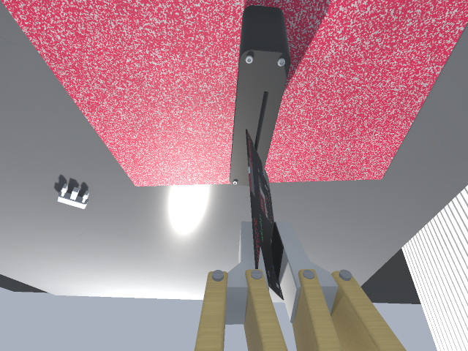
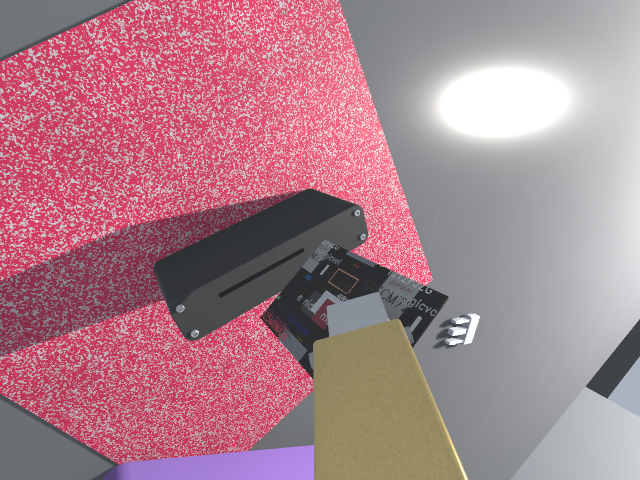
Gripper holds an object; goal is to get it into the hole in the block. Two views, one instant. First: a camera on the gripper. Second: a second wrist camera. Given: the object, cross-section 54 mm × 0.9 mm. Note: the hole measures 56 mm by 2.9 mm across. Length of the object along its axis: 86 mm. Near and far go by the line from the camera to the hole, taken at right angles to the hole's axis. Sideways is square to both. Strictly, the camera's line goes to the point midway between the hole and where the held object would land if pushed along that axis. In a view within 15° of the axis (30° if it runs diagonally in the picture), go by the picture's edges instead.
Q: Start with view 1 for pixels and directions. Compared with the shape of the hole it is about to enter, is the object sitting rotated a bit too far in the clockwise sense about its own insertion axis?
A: No
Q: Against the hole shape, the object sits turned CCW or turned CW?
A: CCW
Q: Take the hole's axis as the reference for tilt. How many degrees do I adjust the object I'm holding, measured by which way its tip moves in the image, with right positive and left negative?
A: 4°
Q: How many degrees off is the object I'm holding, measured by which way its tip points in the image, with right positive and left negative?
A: -4°
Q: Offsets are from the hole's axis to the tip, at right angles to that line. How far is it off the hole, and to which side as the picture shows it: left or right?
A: 1.4 mm to the left
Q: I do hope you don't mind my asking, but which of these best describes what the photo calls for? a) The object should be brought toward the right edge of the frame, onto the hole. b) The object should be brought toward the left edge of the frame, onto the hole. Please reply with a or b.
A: a
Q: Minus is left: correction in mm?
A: 1.4 mm
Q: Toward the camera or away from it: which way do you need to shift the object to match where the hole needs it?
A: Toward
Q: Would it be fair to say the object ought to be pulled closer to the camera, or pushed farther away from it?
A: pulled
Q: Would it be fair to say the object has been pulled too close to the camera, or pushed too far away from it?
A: pushed
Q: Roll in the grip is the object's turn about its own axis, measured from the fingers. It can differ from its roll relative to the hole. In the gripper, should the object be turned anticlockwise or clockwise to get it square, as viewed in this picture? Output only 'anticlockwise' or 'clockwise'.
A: clockwise
